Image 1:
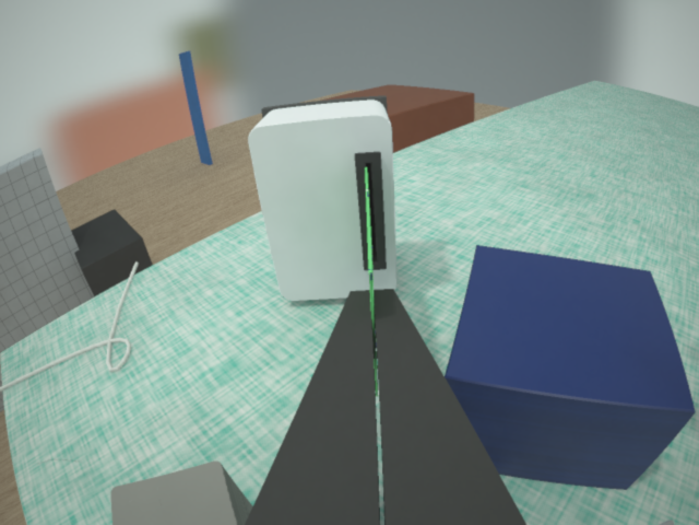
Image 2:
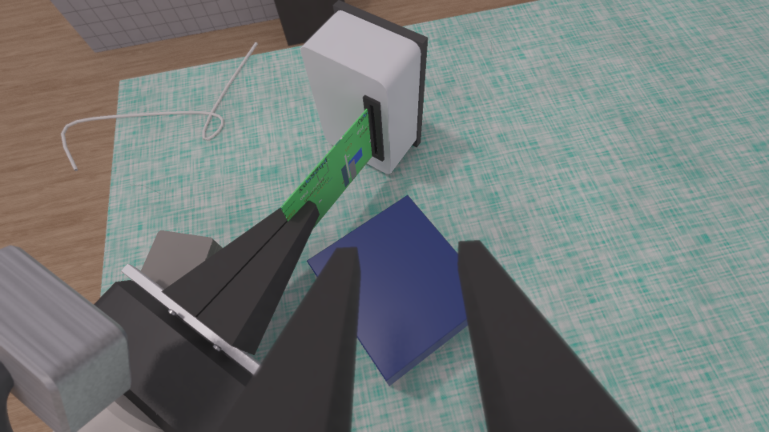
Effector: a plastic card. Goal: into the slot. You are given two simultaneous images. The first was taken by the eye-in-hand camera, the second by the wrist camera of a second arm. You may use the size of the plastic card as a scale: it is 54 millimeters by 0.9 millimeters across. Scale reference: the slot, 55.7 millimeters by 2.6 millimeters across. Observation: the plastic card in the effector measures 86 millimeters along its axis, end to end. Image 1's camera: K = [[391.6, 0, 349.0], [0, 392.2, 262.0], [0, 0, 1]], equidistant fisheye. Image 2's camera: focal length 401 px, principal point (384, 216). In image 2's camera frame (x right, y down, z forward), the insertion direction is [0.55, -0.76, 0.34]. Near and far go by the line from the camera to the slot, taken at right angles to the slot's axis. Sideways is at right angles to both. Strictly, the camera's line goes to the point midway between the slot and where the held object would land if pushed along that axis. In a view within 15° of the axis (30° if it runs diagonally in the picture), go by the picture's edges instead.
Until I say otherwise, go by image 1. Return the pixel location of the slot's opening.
(371, 216)

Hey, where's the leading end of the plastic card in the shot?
(369, 219)

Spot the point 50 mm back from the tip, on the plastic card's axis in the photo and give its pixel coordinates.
(371, 278)

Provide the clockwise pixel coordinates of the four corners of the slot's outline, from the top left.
(365, 163), (371, 163), (377, 262), (372, 262)

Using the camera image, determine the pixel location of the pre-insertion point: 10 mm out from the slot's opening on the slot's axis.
(372, 225)

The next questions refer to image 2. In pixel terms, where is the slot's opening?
(373, 132)

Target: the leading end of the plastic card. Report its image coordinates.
(369, 134)

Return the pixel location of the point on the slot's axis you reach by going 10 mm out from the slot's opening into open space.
(365, 142)

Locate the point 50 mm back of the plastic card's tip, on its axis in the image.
(326, 185)

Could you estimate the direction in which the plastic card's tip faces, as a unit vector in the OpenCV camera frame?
[0.56, -0.75, 0.35]

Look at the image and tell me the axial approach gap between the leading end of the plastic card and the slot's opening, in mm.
3.1 mm

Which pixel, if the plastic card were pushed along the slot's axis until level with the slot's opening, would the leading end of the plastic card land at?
(372, 131)

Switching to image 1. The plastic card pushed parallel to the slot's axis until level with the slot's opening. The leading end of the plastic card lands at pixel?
(369, 216)

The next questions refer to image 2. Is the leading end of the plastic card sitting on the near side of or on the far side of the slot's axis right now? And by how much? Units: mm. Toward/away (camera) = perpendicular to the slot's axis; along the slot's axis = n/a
far side, 0.6 mm

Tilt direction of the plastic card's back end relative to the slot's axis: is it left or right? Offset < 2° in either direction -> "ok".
ok

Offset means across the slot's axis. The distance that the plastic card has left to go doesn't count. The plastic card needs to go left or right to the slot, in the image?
Right

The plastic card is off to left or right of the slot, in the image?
Left

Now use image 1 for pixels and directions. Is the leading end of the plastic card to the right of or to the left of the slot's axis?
left
